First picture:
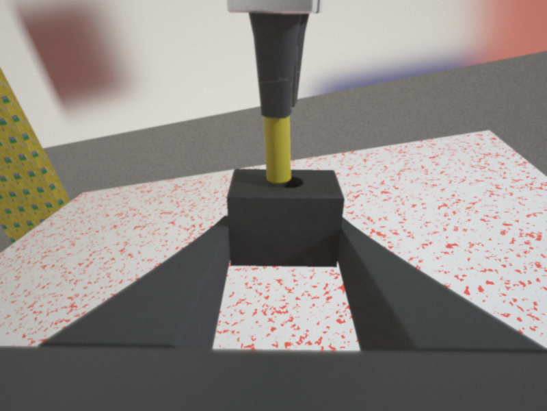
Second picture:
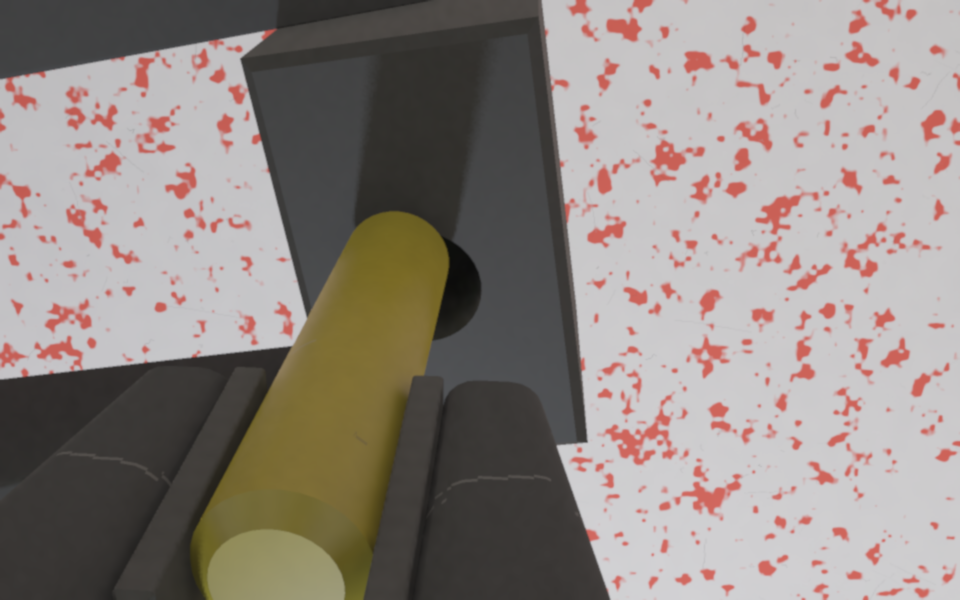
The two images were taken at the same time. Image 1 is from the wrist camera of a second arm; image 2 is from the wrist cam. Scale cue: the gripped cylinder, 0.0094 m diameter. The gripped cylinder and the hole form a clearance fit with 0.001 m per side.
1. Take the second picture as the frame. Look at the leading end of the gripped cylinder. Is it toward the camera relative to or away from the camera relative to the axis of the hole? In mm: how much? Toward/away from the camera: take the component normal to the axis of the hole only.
3.1 mm toward
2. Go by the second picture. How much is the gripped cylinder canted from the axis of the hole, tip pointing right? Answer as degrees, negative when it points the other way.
+1
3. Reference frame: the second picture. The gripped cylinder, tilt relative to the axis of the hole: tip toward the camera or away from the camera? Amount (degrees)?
3° away
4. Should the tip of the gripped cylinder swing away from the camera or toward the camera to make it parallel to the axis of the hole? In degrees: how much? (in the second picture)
3° toward
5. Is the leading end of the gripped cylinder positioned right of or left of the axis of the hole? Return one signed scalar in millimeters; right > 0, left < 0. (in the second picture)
-2.8
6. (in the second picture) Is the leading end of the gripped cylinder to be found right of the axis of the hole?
no
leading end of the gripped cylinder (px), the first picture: (278, 180)
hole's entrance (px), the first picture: (288, 181)
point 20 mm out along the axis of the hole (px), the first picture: (290, 131)
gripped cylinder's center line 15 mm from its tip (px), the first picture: (277, 143)
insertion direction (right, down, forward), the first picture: [-0.01, 0.88, 0.47]
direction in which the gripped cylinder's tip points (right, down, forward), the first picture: [0.04, 0.88, 0.46]
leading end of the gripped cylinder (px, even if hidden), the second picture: (398, 255)
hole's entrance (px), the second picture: (420, 288)
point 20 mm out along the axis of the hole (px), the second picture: (391, 405)
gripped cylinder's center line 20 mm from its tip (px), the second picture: (361, 355)
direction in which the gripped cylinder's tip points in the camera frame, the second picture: [0.06, -0.40, 0.91]
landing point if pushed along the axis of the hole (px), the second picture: (400, 251)
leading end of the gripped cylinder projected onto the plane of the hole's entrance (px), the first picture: (278, 183)
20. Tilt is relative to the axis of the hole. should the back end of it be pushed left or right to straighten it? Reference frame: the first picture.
right
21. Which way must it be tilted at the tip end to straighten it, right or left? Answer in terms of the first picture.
left
